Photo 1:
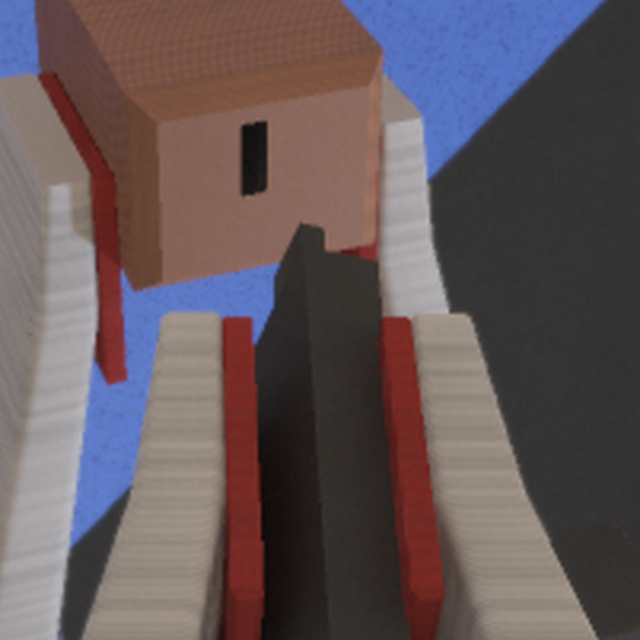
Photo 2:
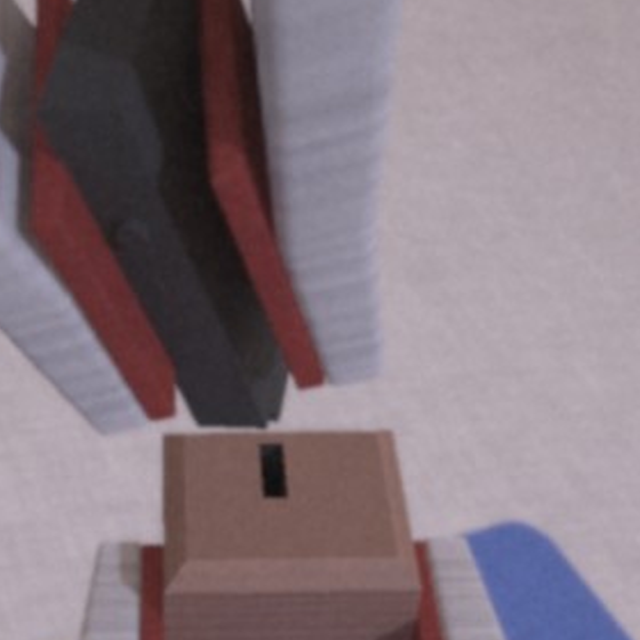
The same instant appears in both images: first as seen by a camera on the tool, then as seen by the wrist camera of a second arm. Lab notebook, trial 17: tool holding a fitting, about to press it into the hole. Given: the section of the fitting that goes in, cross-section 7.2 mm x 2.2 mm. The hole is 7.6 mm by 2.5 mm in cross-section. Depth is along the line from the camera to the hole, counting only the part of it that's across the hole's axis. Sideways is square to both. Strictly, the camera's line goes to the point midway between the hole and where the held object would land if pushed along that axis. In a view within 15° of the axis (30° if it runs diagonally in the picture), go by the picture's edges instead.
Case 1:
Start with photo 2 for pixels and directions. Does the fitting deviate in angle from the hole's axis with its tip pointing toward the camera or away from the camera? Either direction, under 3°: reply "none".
away
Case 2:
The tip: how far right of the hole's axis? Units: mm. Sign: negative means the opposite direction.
-0.3
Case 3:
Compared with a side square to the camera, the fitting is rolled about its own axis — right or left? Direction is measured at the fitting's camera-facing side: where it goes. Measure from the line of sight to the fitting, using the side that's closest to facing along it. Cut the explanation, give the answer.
left
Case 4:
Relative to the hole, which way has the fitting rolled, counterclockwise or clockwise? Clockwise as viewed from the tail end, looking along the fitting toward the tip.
clockwise
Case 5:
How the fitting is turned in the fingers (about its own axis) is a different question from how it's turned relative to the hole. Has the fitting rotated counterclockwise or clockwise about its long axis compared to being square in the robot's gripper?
clockwise
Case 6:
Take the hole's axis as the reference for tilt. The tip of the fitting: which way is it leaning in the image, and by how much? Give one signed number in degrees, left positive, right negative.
-15.8°
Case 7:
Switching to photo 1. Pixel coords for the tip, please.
(297, 252)
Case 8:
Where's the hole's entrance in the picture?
(253, 158)
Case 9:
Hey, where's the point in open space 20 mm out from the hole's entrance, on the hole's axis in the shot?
(335, 280)
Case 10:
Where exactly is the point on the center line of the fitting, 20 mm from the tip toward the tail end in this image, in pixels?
(310, 440)
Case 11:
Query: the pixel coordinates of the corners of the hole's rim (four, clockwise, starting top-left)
(240, 124), (267, 120), (266, 192), (240, 197)
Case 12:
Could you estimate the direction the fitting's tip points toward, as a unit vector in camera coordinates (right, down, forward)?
[-0.01, -0.71, 0.71]
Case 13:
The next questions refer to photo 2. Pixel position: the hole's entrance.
(273, 470)
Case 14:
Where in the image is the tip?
(275, 390)
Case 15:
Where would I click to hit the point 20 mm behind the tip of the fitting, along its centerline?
(215, 256)
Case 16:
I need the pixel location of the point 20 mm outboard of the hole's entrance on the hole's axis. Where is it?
(284, 318)
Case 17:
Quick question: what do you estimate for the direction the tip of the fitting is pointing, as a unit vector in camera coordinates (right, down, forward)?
[0.30, 0.49, 0.82]
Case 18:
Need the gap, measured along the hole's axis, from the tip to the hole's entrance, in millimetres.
12.8
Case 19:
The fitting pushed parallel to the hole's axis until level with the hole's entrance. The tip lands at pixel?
(269, 483)
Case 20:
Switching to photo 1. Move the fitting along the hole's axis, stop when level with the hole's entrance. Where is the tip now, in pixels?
(248, 176)
